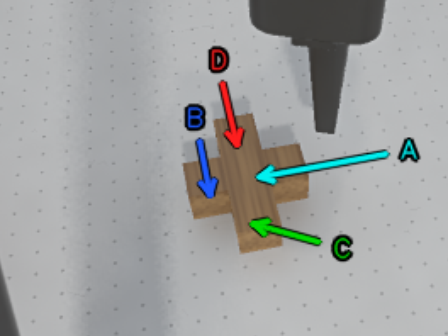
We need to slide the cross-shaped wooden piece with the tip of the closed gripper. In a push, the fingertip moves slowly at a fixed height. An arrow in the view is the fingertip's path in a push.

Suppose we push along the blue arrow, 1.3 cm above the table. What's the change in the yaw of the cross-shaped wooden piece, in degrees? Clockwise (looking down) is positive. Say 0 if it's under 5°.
-29
